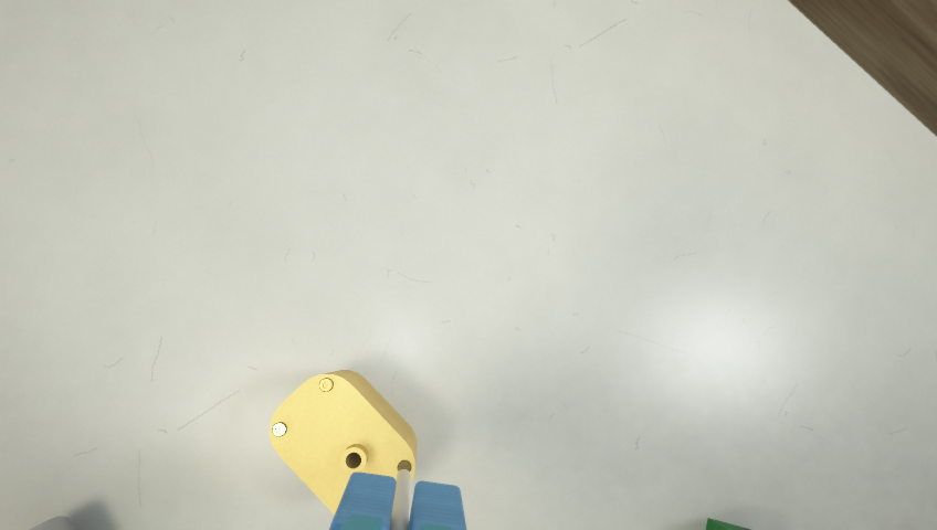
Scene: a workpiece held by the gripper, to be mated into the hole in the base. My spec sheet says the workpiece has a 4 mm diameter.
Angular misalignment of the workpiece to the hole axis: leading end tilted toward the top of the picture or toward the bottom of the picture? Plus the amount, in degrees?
1.3° up
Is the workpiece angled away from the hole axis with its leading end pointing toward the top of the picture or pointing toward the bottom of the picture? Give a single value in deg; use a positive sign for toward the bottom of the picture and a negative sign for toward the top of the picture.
-1.3
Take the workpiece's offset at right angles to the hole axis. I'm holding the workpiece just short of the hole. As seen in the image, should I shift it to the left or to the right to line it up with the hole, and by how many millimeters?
To the left, 15.2 mm
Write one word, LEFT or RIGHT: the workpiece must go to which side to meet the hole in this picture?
LEFT
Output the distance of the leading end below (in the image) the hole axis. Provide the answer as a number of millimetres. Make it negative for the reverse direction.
3.3
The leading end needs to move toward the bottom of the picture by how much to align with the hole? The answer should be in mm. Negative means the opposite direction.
-3.3
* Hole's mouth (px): (353, 460)
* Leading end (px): (403, 476)
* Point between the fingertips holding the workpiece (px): (399, 522)
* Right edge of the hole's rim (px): (361, 460)
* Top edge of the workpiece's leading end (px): (403, 469)
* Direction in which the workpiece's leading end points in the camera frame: [-0.10, 0.13, 0.99]
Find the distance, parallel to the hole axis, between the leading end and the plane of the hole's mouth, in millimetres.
Hard to tell from nearly end-on: roughly 0 to 19 mm. A side view would help.
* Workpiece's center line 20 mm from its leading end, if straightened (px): (400, 493)
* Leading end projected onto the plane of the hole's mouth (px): (404, 471)
